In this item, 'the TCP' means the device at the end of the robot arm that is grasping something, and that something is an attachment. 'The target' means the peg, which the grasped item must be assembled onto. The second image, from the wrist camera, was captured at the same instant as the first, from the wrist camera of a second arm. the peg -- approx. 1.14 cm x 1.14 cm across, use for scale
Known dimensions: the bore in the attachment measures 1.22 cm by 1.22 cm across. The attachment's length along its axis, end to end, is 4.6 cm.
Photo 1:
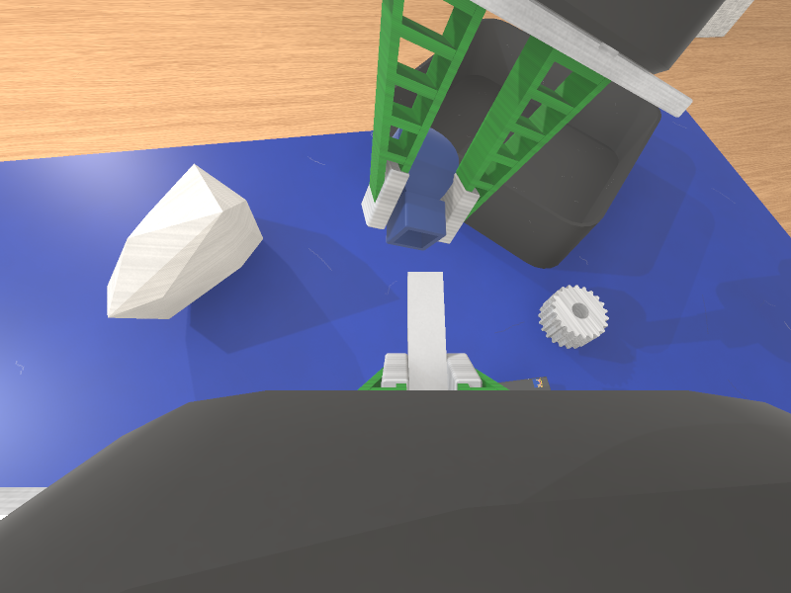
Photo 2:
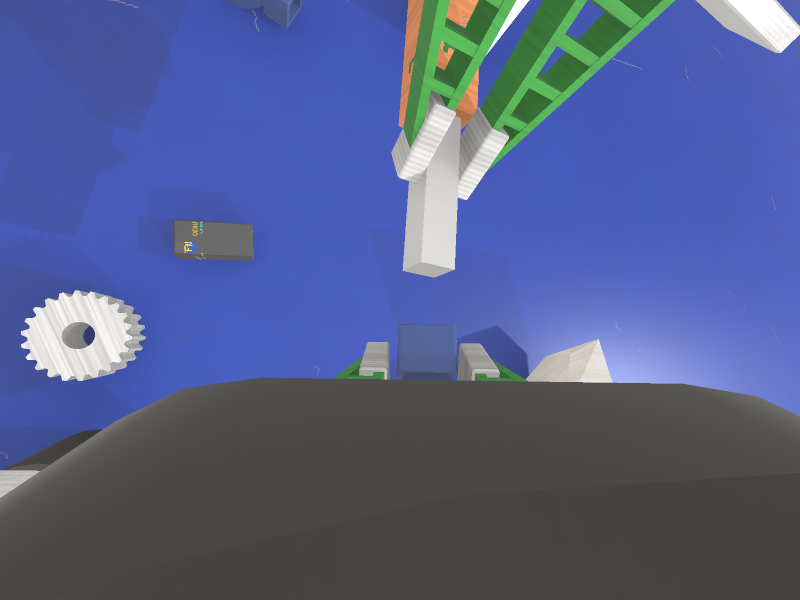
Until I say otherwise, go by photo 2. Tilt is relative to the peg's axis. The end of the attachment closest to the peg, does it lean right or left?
It leans left.
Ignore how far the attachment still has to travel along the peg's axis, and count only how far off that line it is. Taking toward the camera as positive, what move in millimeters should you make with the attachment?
5 mm
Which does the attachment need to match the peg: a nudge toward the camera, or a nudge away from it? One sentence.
It needs a nudge toward the camera.
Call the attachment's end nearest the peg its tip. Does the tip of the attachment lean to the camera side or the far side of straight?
It leans to the far side, by 5°.
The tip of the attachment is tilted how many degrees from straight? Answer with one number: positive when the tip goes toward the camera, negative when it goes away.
-5°
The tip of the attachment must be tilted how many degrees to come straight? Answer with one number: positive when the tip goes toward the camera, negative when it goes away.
+5°
